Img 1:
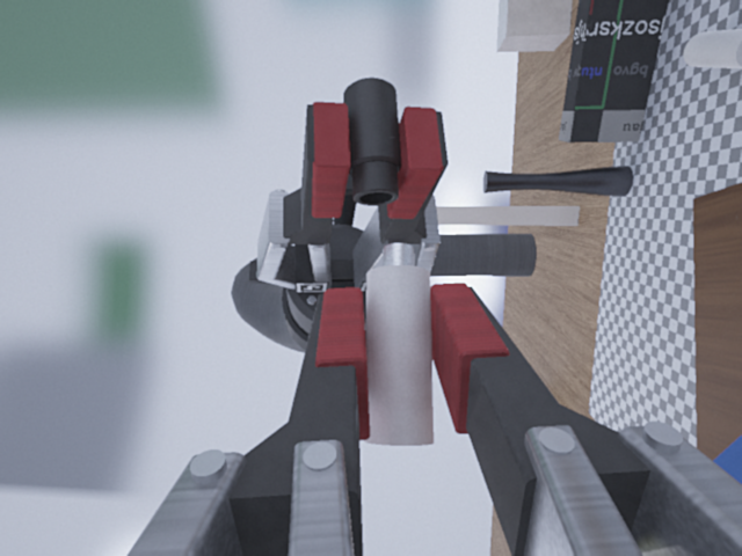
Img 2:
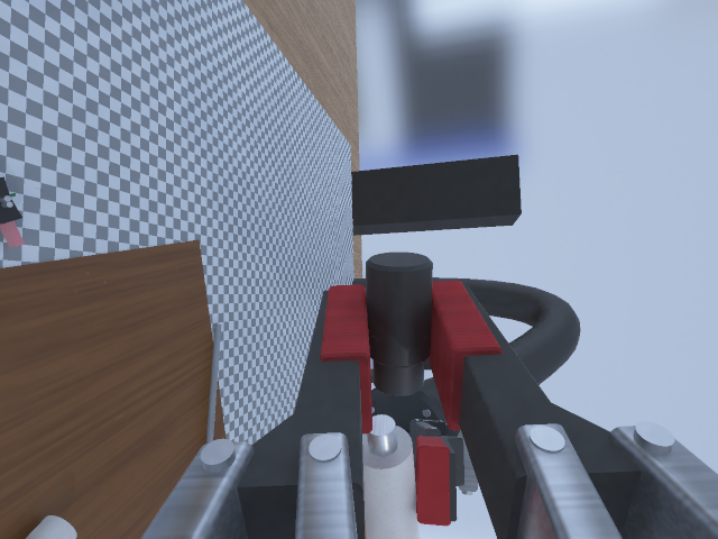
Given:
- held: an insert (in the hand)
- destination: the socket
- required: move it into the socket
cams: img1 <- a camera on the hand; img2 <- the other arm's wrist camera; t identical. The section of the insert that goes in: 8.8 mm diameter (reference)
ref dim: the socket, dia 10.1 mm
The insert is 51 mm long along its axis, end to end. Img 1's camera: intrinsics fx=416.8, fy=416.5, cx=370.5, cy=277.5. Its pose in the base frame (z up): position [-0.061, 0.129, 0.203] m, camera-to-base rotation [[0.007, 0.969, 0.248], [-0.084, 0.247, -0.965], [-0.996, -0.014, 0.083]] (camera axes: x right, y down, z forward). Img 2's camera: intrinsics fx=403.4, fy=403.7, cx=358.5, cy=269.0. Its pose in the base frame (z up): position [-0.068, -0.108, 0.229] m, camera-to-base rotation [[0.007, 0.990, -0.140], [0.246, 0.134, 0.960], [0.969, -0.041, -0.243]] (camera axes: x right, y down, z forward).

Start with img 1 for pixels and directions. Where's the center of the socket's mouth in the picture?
(376, 198)
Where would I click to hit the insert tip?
(398, 248)
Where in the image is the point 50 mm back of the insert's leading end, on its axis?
(398, 436)
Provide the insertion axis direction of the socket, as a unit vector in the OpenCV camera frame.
[-0.06, -0.98, 0.16]
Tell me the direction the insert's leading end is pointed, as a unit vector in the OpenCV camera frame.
[0.02, -0.96, 0.27]
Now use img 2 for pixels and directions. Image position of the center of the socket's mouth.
(398, 382)
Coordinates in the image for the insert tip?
(380, 424)
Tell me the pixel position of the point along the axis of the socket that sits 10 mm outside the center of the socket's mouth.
(398, 414)
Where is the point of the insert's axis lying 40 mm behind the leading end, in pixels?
(391, 519)
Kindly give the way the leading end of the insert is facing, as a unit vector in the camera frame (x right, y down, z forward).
[-0.11, -0.92, -0.37]
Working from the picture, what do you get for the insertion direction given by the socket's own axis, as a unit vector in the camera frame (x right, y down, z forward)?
[-0.02, -0.96, -0.27]
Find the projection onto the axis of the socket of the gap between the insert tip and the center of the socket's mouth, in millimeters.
16 mm
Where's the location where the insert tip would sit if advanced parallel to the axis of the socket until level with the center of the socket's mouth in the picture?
(380, 375)
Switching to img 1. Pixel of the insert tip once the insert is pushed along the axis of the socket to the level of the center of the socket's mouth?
(394, 193)
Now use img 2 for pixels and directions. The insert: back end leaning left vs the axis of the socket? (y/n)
no
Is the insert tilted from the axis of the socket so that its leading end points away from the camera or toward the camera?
toward
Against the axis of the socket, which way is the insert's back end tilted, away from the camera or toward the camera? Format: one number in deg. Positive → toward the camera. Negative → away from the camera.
-6.2
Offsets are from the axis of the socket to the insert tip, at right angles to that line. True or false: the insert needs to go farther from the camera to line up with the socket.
False
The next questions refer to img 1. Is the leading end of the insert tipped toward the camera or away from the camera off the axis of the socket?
away
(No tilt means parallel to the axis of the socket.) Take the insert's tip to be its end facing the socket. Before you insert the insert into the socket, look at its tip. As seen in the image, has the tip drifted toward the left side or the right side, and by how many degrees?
The right side, 3.8 degrees
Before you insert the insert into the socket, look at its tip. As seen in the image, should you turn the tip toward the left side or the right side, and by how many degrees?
The left side, 3.8 degrees
